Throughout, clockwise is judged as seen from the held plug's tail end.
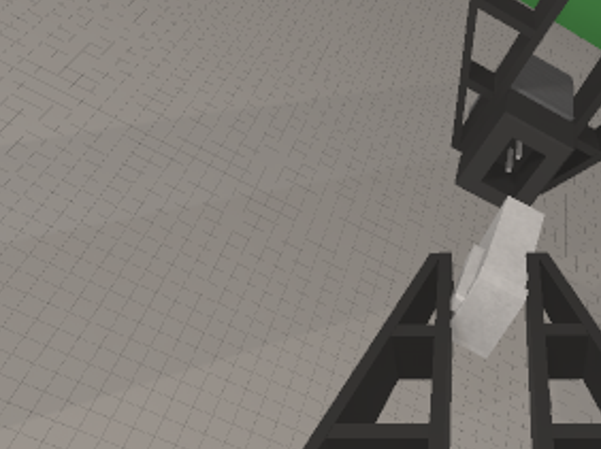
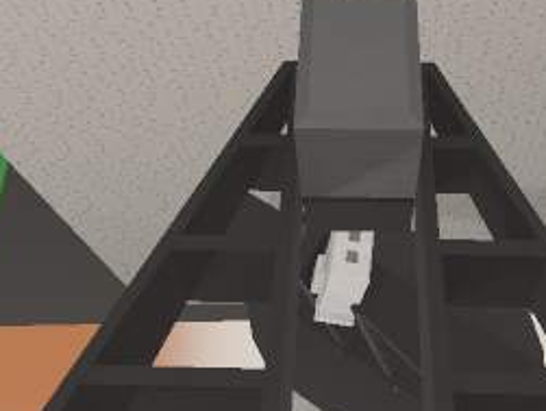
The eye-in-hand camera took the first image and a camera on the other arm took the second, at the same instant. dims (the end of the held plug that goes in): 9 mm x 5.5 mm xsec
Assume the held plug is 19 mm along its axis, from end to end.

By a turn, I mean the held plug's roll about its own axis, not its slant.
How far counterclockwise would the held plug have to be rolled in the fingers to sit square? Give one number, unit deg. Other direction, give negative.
26
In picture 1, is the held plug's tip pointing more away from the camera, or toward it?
away
